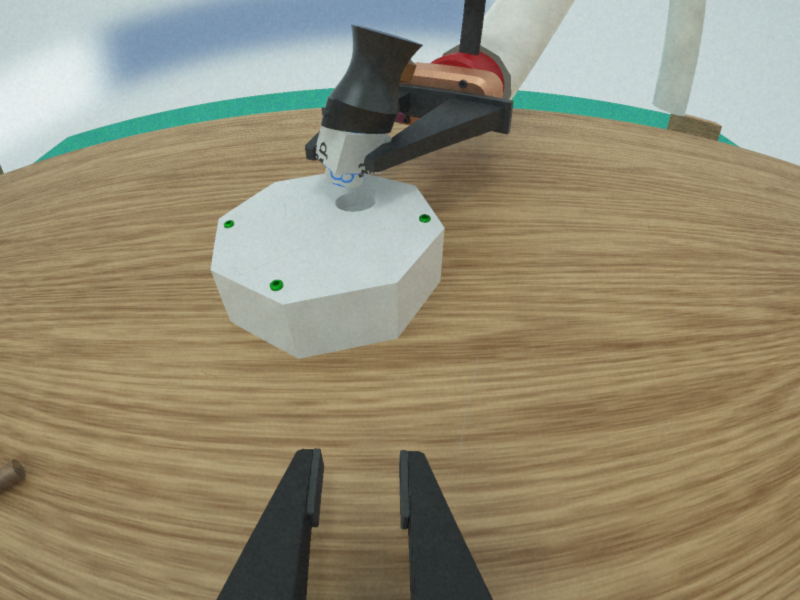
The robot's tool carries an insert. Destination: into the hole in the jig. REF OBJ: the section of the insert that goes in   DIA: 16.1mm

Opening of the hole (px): [355, 201]
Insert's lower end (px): [342, 179]
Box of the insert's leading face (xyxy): [325, 171, 360, 187]
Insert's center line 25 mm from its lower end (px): [358, 124]
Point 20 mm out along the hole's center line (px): [352, 159]
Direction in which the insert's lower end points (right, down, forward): [-0.31, 0.74, 0.60]
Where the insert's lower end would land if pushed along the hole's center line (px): [344, 200]
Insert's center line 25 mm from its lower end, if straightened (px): [338, 123]
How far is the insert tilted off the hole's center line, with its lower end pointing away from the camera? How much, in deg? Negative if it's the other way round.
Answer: -1.7
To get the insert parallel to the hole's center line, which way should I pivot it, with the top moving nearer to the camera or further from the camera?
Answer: Nearer
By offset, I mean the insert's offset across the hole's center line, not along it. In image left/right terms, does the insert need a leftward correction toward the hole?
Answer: No
